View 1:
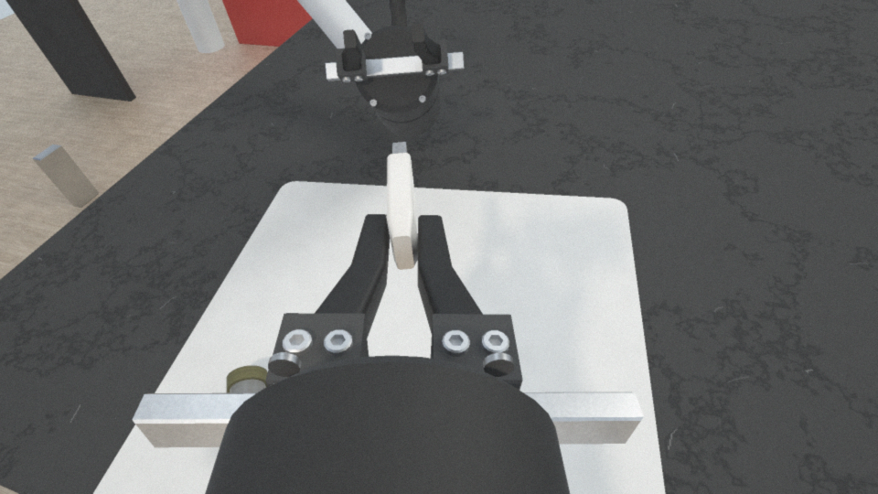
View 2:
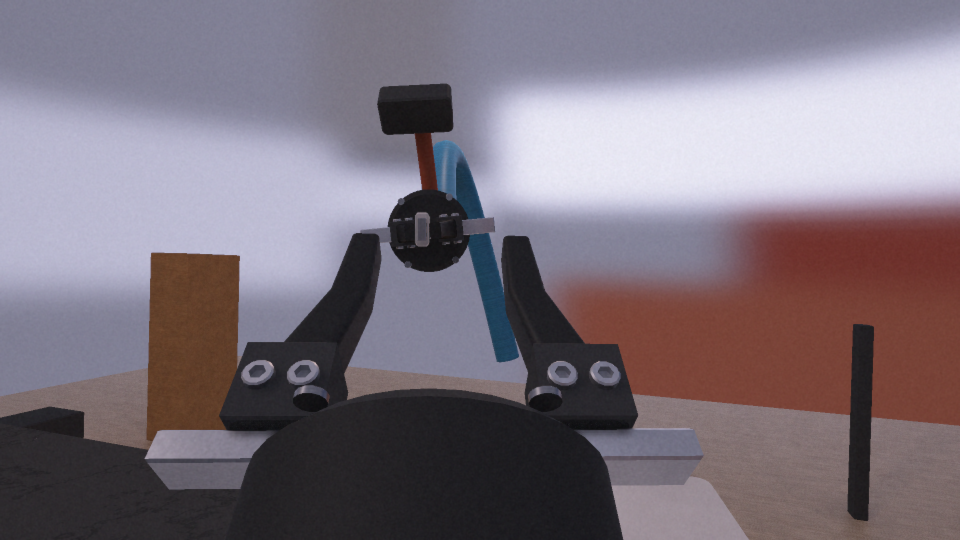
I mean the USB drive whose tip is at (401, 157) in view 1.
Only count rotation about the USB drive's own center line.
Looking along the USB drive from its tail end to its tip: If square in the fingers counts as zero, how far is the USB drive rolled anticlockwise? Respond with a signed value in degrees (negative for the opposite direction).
+5.9
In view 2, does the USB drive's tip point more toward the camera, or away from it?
toward
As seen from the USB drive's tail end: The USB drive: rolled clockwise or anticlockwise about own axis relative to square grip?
anticlockwise
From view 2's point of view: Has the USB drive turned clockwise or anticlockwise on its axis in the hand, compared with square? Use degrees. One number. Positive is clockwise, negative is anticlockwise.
+5.9
